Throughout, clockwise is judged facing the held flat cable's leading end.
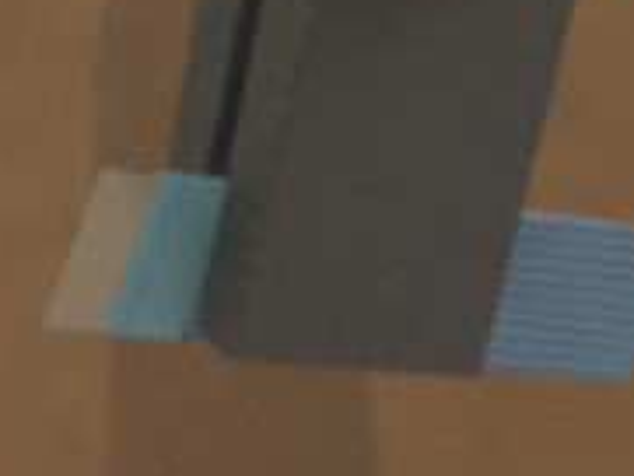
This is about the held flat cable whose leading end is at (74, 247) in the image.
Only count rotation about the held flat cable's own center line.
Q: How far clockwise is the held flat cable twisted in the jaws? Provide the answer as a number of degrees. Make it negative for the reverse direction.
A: 19
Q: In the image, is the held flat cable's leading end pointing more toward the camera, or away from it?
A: Toward
